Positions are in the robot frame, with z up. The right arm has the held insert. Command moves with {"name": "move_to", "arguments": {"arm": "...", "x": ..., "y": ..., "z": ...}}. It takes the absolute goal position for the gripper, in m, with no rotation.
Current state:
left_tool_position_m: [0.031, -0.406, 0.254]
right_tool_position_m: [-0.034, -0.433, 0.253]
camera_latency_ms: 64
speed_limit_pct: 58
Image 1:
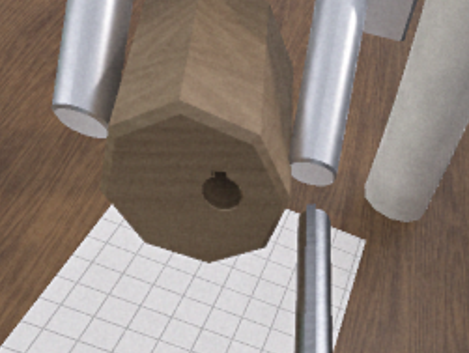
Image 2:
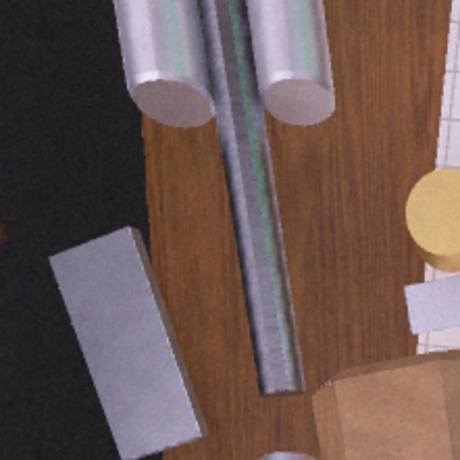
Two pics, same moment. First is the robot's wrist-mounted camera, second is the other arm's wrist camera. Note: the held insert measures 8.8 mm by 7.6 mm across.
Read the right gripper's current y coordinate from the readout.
-0.433
